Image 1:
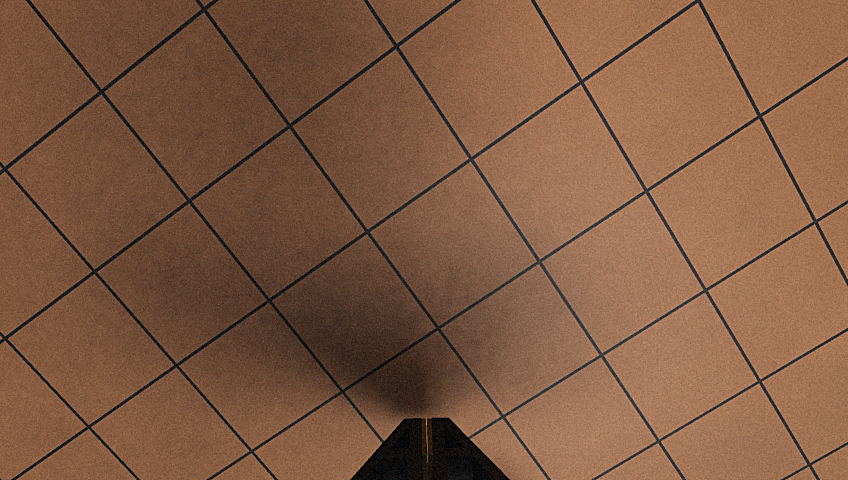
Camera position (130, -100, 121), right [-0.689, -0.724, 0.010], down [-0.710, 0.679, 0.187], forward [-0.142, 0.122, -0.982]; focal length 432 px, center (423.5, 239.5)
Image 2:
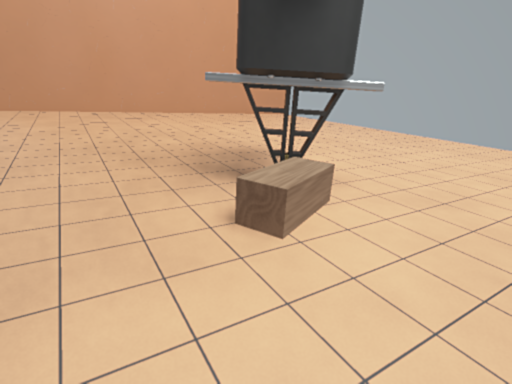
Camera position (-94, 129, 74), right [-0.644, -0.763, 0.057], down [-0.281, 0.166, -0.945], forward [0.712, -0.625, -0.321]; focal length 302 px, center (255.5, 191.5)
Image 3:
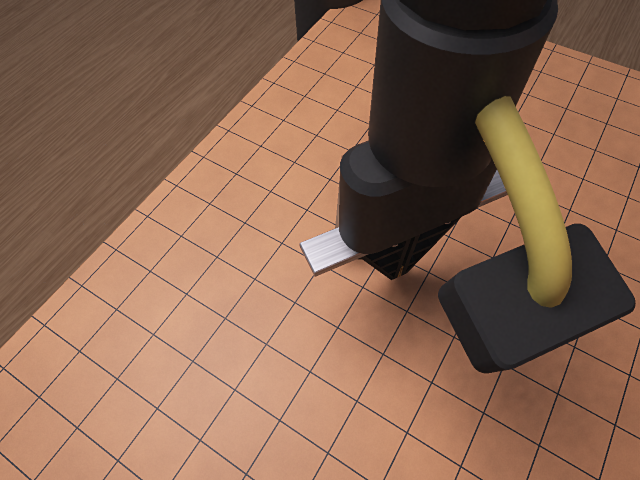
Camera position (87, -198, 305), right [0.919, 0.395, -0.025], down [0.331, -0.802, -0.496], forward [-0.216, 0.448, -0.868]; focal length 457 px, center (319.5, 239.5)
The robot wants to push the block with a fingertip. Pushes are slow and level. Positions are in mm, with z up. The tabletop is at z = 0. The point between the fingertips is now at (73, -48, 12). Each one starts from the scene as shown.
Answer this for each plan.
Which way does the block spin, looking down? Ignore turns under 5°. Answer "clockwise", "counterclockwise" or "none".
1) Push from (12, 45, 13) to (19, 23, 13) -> none
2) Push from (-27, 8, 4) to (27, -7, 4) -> clockwise
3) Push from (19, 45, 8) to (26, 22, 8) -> none
